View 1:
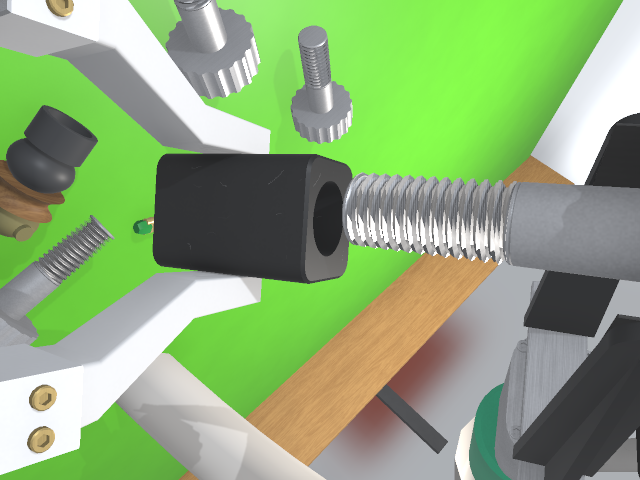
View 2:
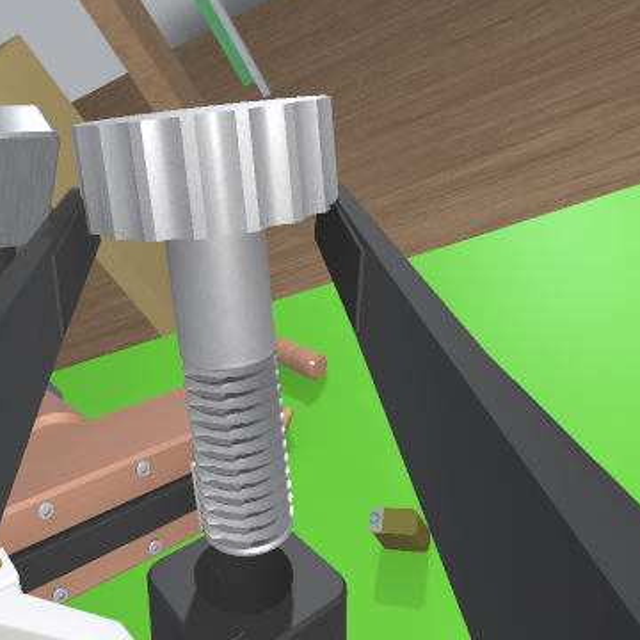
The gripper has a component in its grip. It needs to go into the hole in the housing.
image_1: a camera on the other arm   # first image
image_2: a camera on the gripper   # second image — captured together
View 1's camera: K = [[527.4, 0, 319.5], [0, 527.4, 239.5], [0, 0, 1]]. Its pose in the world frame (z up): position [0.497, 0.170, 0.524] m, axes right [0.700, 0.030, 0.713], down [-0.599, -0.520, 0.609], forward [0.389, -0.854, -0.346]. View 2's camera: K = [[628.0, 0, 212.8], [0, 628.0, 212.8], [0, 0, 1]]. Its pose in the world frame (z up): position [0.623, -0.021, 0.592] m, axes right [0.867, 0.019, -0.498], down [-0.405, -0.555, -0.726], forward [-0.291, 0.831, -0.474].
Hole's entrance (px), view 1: (329, 218)
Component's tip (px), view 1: (357, 209)
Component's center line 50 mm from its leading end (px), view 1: (561, 228)
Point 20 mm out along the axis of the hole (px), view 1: (399, 223)
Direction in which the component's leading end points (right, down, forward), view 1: [-0.87, -0.11, 0.48]
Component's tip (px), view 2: (248, 525)
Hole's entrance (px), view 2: (243, 572)
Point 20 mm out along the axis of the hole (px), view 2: (240, 489)
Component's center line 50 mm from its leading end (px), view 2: (222, 301)
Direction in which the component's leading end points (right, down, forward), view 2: [0.11, 0.98, 0.19]
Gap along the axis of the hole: 9 mm
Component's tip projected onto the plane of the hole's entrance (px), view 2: (249, 560)
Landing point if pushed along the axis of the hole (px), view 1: (327, 207)
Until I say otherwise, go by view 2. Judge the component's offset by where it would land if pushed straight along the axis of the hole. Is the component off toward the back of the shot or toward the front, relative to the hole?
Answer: Toward the back
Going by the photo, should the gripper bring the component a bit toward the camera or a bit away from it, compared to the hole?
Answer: A bit toward the camera, 3 mm.
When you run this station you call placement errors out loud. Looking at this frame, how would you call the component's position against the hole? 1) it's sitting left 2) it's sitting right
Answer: 2
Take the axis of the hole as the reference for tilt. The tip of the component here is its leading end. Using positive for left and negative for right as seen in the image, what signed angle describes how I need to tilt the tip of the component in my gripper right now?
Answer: 4°
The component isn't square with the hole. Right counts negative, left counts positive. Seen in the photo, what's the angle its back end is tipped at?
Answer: 4°
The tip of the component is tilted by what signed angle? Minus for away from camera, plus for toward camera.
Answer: +2°
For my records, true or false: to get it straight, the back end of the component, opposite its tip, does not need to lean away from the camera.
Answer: True
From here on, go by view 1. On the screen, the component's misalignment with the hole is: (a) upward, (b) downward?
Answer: (a) upward
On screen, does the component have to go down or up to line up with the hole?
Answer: Down
